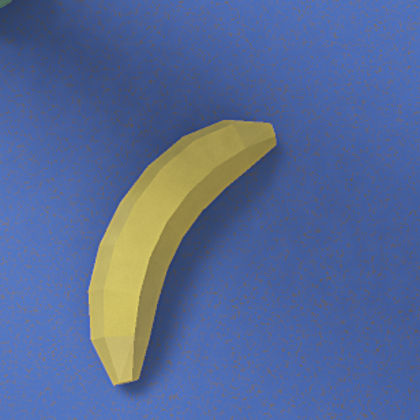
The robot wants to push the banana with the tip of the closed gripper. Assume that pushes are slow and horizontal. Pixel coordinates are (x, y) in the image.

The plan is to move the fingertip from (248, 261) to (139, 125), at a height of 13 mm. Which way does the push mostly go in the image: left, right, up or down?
up

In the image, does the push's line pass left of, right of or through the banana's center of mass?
Right of it

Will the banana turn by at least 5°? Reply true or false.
true
